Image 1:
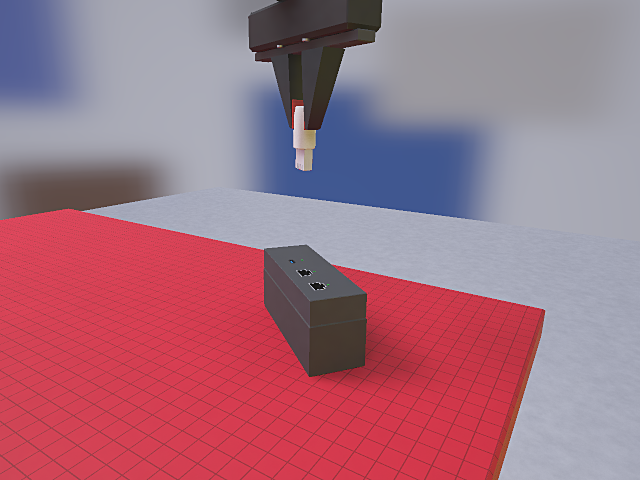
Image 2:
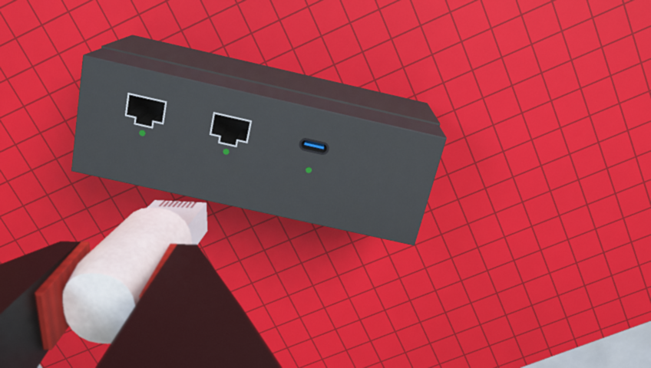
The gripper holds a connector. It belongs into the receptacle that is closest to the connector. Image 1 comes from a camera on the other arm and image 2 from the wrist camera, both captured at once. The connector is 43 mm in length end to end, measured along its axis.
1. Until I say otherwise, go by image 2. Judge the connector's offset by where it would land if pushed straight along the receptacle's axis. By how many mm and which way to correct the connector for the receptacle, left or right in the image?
1.3 mm left
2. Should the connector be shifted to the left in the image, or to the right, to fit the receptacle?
It should be shifted to the left.
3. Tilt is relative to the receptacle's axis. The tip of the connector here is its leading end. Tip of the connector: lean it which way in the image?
Left
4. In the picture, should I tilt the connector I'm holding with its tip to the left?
Yes
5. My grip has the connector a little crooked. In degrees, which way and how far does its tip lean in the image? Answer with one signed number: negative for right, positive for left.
-5°
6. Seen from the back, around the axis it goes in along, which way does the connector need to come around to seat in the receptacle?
Clockwise
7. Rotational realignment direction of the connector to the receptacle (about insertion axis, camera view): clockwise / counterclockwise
clockwise
